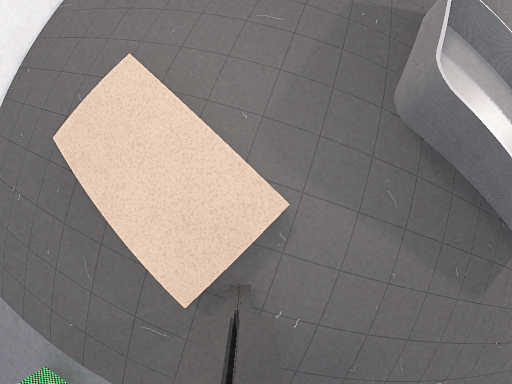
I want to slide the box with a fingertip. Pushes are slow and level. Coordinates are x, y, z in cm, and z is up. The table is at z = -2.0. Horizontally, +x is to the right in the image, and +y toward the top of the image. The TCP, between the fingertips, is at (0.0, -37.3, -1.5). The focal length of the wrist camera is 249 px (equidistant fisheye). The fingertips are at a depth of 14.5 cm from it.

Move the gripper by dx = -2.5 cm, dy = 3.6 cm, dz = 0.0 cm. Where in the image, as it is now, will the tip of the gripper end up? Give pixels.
(200, 239)

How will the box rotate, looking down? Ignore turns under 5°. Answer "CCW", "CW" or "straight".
straight
